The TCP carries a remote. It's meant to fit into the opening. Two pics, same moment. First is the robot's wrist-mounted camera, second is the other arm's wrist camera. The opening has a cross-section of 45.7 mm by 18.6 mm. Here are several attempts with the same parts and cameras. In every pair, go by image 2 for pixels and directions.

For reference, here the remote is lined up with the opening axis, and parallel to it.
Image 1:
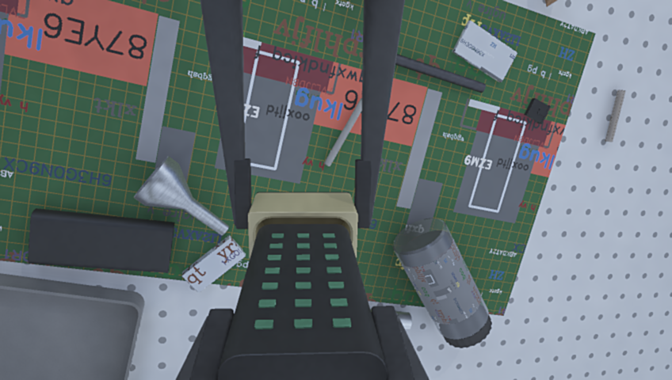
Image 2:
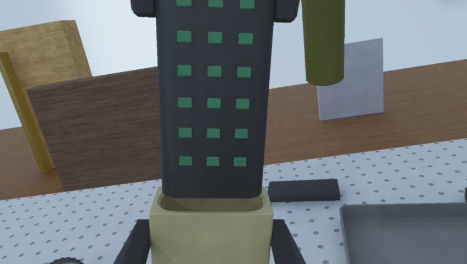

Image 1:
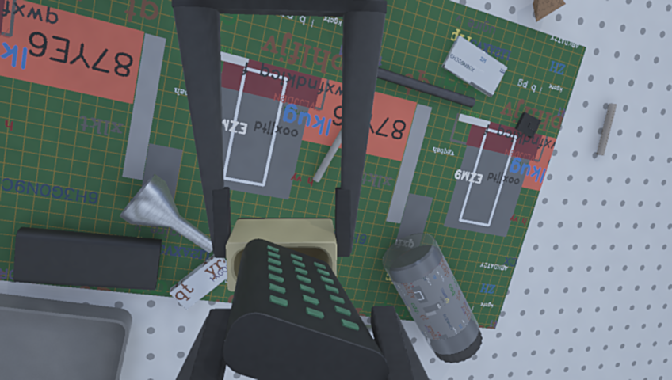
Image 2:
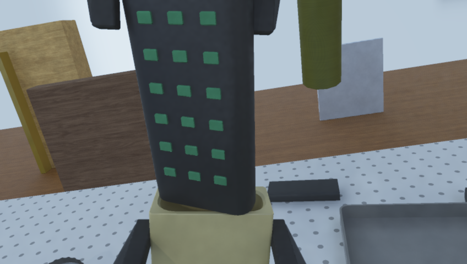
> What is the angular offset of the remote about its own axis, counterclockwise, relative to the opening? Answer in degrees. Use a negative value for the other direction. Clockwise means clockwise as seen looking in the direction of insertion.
-22

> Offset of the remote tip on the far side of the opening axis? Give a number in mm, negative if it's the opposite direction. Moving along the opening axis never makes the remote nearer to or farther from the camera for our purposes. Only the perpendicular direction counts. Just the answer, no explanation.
-1.2
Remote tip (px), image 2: (206,196)
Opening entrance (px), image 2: (212,198)
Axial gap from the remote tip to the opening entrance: 1.9 mm
